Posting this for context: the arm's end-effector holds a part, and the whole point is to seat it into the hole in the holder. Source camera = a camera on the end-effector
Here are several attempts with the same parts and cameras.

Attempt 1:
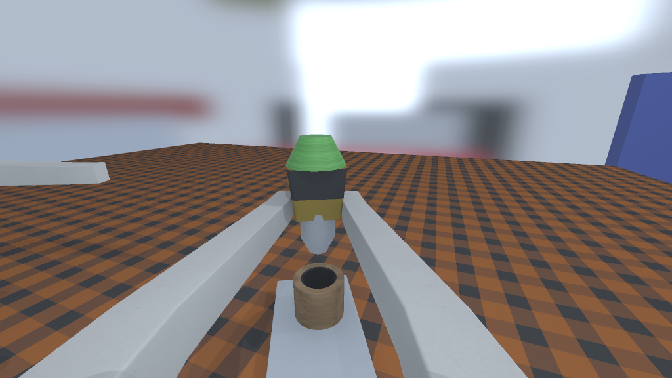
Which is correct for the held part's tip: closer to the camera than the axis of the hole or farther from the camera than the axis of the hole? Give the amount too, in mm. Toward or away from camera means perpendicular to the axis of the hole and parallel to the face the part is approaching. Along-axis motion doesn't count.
0.0 mm

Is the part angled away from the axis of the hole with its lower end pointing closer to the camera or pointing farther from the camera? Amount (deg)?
0 degrees

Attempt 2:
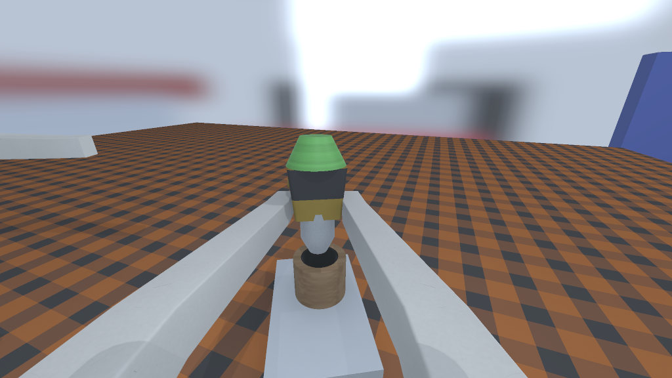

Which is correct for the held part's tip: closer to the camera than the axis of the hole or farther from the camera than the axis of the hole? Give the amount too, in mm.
Farther, 1.6 mm

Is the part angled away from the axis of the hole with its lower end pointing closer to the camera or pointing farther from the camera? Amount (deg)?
Closer, 4 degrees

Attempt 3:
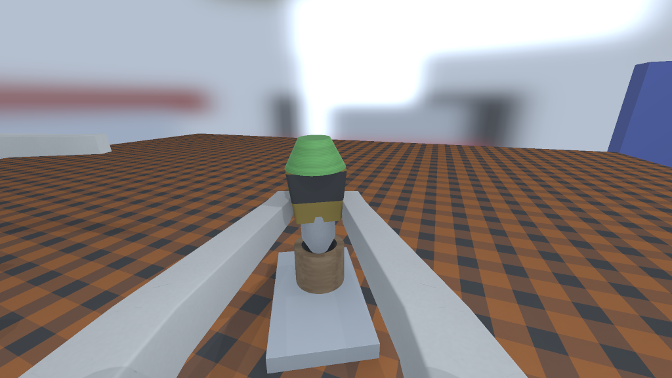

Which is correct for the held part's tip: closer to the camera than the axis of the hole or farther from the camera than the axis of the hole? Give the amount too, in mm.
Closer, 5.4 mm

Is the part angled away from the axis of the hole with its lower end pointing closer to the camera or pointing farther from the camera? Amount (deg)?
Farther, 3 degrees

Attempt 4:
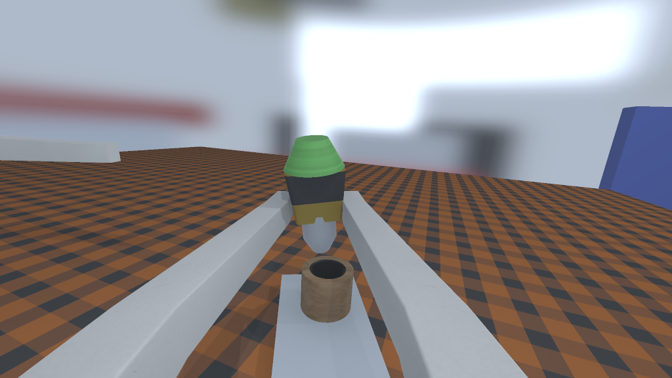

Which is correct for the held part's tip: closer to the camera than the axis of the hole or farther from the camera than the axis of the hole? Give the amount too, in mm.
Farther, 2.6 mm

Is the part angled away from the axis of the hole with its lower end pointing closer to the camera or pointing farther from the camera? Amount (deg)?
Farther, 8 degrees

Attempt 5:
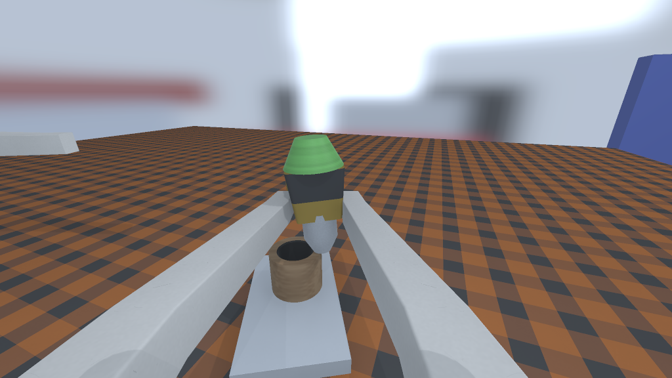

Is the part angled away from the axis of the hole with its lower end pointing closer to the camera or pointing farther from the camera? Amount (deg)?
Closer, 1 degree

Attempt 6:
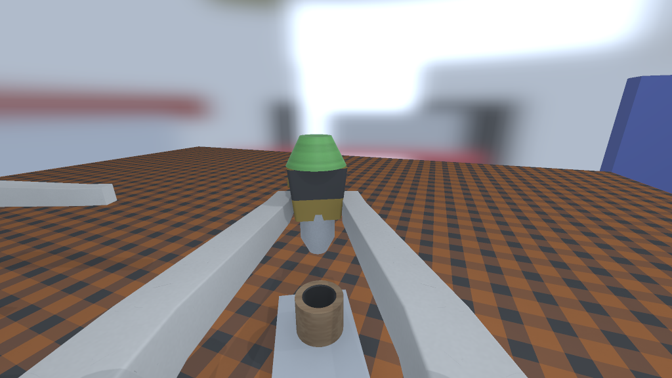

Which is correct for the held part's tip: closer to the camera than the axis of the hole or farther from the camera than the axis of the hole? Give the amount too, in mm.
Closer, 2.2 mm

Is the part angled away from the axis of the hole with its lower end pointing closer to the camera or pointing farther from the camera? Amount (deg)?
0 degrees

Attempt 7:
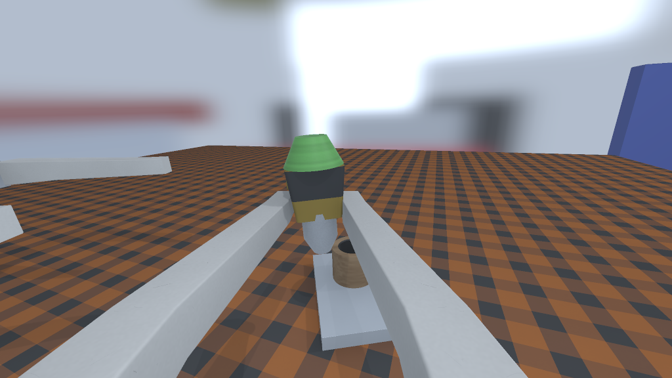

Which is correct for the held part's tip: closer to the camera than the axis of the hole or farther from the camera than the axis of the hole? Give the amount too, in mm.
Closer, 29.6 mm

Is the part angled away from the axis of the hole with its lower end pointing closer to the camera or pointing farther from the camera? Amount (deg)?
0 degrees

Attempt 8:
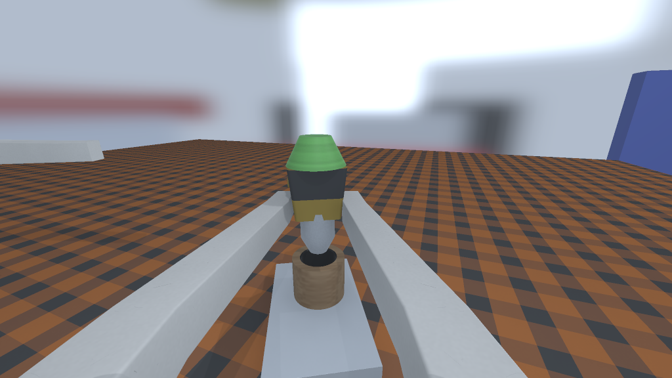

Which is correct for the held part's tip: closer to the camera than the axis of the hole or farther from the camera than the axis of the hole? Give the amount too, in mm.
Farther, 0.2 mm

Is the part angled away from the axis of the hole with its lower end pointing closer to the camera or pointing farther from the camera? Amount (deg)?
0 degrees
